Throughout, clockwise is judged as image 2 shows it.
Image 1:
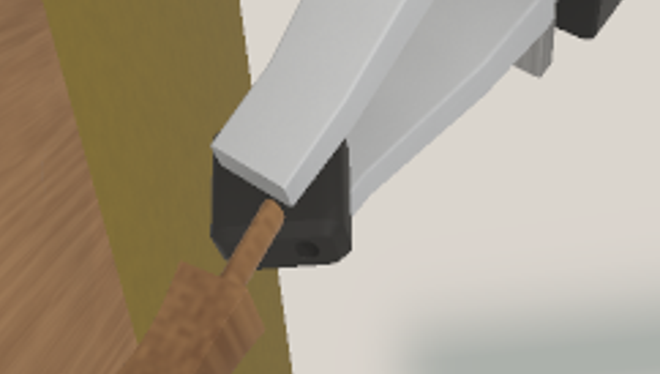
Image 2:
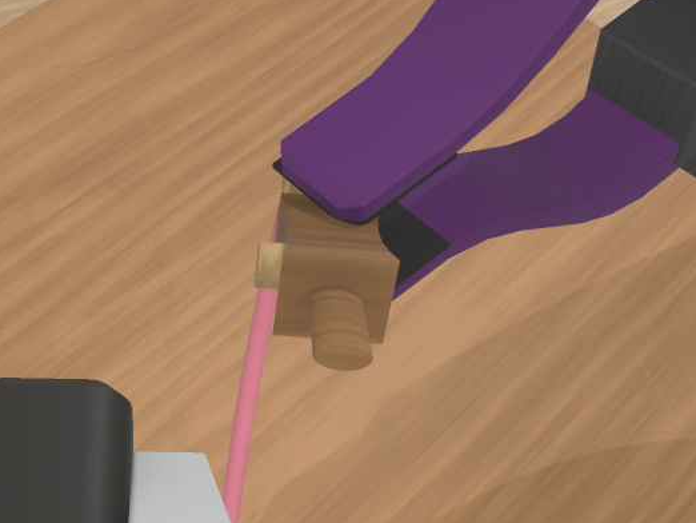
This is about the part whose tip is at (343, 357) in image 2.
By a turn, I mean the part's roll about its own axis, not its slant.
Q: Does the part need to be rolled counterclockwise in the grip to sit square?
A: Yes
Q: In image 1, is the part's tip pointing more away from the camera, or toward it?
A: Away
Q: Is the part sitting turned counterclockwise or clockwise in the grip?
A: Clockwise
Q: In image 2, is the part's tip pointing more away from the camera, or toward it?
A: Toward
